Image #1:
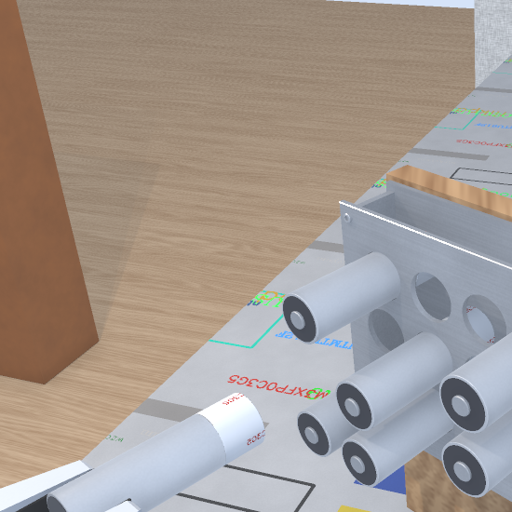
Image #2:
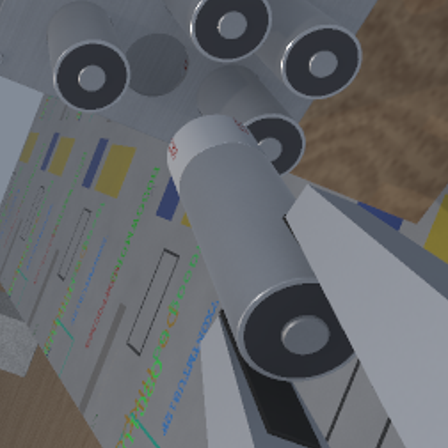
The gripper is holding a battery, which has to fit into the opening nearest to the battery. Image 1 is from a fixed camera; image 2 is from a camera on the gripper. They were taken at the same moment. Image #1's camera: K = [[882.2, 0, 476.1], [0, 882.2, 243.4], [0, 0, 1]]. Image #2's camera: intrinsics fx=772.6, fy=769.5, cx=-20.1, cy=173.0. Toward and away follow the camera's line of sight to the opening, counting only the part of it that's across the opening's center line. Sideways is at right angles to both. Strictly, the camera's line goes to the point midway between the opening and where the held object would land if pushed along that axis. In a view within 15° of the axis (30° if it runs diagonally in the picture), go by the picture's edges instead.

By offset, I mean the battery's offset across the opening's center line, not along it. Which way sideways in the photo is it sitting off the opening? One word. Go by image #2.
right

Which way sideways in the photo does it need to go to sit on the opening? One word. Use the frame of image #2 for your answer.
left

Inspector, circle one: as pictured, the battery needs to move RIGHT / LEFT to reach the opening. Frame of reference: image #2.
Left
